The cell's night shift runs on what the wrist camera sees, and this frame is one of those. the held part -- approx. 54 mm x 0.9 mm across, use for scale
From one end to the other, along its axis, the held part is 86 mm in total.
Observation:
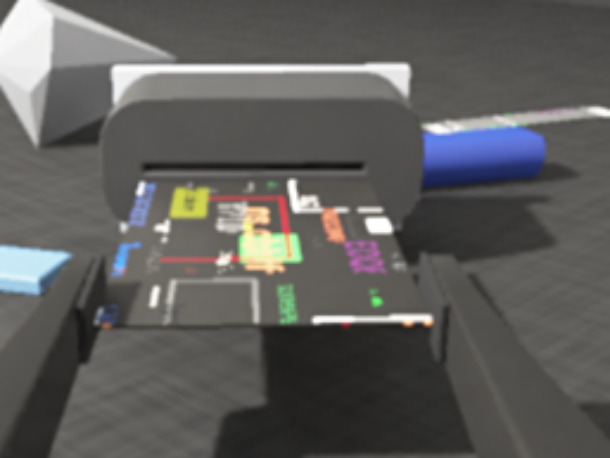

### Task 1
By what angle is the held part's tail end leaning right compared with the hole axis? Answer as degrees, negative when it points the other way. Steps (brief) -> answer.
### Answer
Tip at (255, 183)
50 mm back along its center line: (259, 252)
If it were straight, that would be at (256, 256)
The difference has a component of 3.1 px right
At about 5.19 px/mm, that's 3.1 / 5.19 = 0.6 mm
Its tail end leans asin(0.6 / 50) = 1° that way, so its tip points left
Final answer: 1
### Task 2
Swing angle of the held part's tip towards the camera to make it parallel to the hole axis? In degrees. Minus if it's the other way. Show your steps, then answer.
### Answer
If it were straight, the held part would be seen about 16° from end-on
It's seen about 15° from end-on
Its tail end leans 16 - 15 = 1° towards the camera, so its tip points away from the camera
Final answer: 1
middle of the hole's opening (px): (254, 168)
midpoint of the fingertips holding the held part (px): (262, 278)
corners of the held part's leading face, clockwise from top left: (147, 182), (363, 181), (363, 184), (147, 186)
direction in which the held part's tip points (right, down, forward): [-0.02, -0.35, 0.94]
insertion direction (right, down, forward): [-0.01, -0.36, 0.93]
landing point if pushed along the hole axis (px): (255, 168)
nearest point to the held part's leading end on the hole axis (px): (254, 184)
